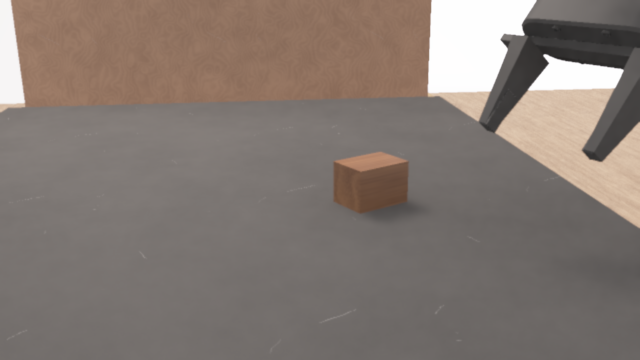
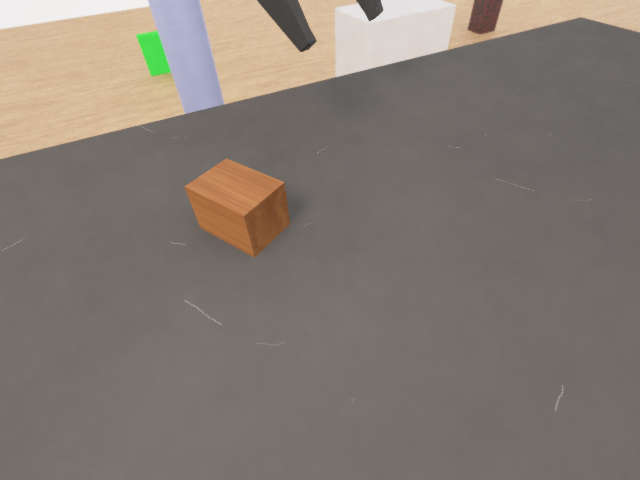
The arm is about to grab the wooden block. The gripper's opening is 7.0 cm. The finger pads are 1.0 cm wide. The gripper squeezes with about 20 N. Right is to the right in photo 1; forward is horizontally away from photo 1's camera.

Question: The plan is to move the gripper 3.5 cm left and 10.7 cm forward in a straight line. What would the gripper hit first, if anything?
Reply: Nothing
